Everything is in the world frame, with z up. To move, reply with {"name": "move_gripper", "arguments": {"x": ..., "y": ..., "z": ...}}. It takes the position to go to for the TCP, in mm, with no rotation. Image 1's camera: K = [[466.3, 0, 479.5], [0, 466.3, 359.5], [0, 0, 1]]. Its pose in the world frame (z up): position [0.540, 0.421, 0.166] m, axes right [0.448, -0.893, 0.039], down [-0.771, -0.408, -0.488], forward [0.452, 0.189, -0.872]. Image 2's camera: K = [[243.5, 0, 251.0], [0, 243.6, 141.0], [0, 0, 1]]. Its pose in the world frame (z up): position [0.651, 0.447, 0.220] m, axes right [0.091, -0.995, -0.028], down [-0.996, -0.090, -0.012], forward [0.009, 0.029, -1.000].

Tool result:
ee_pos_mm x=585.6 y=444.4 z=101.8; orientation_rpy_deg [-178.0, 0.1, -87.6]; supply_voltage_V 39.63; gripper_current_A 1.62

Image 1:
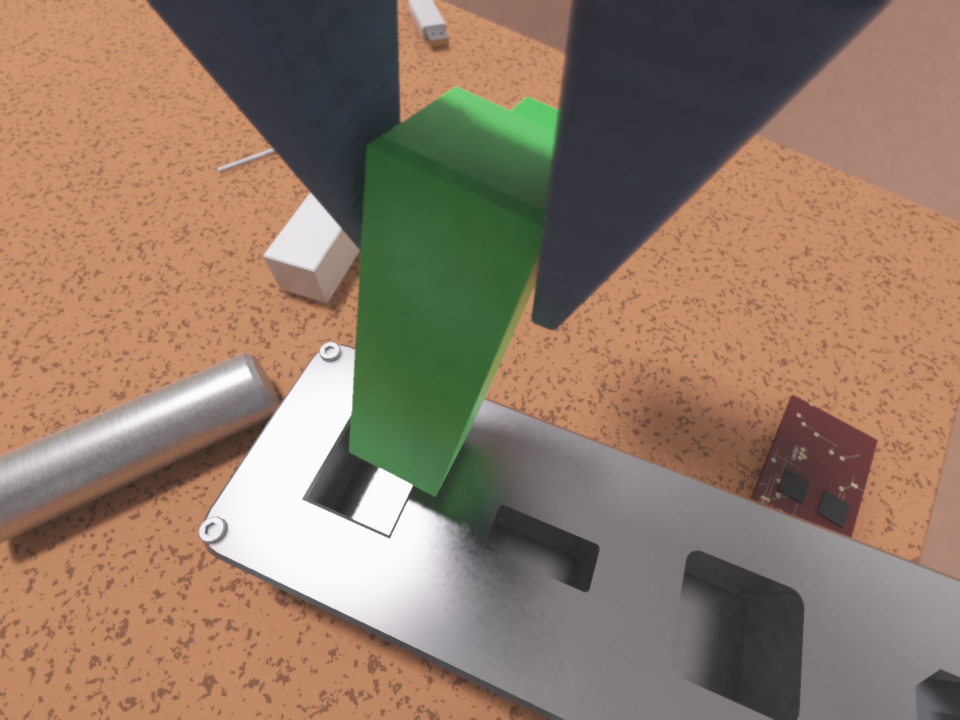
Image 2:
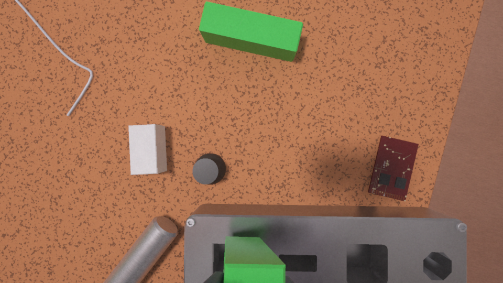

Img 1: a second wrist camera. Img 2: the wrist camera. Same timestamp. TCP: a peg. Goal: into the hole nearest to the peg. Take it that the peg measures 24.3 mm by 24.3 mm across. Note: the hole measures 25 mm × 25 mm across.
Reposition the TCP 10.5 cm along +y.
{"name": "move_gripper", "arguments": {"x": 585.6, "y": 549.4, "z": 101.8}}
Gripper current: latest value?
1.62 A
